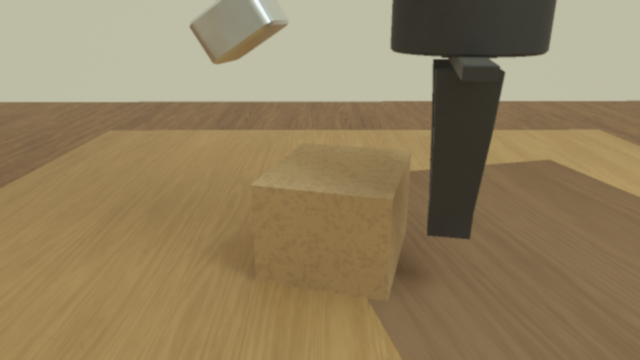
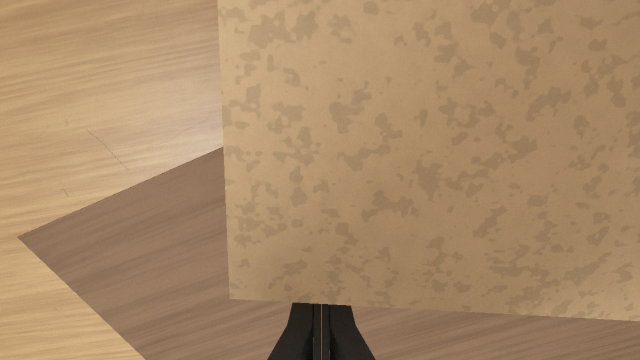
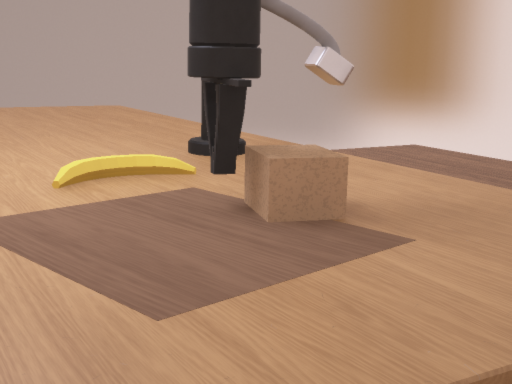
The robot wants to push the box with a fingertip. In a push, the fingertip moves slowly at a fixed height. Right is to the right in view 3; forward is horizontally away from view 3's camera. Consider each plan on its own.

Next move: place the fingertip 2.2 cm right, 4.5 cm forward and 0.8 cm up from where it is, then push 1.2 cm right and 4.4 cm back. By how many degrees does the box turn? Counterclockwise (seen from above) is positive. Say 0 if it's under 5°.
22

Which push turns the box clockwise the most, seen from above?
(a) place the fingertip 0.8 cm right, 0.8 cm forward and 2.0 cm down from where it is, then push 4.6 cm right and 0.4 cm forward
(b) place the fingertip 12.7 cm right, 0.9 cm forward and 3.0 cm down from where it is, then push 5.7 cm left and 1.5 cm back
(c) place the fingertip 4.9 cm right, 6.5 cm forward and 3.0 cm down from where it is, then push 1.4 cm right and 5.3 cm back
(a)

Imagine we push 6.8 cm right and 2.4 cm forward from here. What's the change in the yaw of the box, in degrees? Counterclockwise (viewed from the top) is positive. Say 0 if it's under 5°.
-35

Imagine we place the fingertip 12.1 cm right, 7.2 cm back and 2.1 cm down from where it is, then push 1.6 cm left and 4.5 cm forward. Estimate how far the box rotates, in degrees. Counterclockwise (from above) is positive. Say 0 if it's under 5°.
16

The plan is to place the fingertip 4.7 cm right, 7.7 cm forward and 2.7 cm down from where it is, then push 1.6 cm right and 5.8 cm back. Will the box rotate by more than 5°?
No.

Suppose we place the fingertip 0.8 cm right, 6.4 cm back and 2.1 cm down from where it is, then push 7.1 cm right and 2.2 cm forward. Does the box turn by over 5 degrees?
Yes.

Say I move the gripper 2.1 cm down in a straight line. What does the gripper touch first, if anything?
Nothing

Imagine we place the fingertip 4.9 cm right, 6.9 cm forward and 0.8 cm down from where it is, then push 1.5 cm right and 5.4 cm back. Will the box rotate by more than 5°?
No.

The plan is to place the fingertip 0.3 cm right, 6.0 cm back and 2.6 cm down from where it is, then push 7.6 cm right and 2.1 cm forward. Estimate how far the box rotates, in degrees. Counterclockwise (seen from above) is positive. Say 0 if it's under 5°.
30

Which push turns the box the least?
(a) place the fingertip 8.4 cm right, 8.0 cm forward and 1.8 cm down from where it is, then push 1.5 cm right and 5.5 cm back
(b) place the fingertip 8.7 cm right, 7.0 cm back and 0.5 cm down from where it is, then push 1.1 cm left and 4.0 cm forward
(b)
